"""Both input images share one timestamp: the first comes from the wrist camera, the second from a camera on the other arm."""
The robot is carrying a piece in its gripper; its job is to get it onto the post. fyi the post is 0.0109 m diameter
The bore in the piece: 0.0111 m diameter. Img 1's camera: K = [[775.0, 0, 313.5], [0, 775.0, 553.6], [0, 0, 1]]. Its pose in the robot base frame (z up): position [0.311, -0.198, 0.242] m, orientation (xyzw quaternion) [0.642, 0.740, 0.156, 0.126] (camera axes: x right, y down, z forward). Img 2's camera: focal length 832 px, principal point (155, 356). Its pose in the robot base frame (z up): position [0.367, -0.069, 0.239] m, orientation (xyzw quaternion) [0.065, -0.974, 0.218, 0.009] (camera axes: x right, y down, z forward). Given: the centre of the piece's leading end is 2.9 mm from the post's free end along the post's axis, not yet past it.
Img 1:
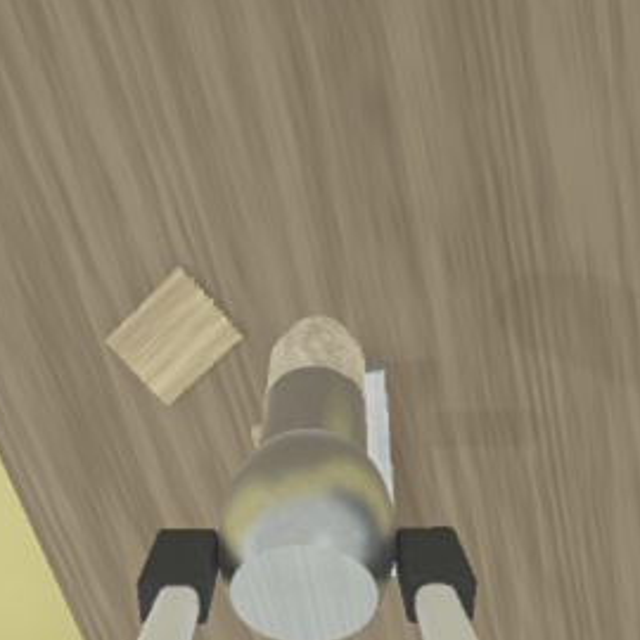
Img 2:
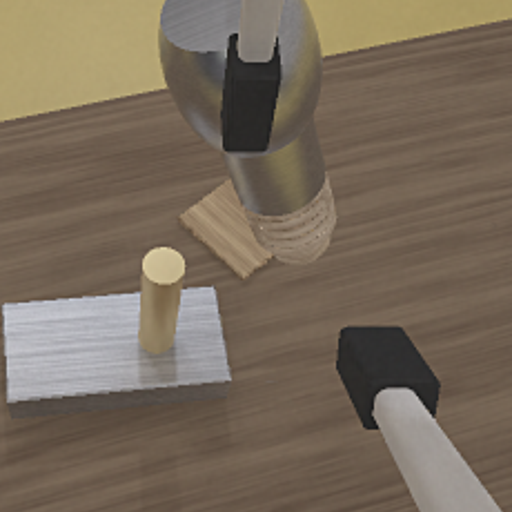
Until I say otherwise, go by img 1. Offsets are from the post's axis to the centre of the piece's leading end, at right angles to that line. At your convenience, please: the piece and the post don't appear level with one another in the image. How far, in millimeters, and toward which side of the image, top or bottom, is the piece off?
Toward the top, 34.9 mm

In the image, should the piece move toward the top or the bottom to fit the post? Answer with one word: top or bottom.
bottom

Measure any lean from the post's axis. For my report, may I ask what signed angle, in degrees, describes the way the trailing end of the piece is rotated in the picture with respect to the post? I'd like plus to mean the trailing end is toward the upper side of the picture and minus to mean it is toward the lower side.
-22°

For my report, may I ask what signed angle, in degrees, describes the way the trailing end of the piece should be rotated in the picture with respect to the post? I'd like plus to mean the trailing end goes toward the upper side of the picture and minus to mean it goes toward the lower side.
+22°

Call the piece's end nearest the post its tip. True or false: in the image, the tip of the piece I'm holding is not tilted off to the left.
True

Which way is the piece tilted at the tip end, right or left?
Right
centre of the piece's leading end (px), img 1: (318, 347)
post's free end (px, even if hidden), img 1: (343, 488)
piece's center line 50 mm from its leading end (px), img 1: (310, 488)
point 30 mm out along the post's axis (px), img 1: (350, 533)
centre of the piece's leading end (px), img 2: (300, 239)
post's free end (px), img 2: (163, 265)
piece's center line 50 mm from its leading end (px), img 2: (255, 104)
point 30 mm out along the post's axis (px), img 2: (171, 194)
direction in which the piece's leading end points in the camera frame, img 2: [0.33, 0.44, 0.84]
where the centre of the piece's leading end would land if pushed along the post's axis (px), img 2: (297, 245)
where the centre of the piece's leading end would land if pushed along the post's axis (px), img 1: (318, 345)
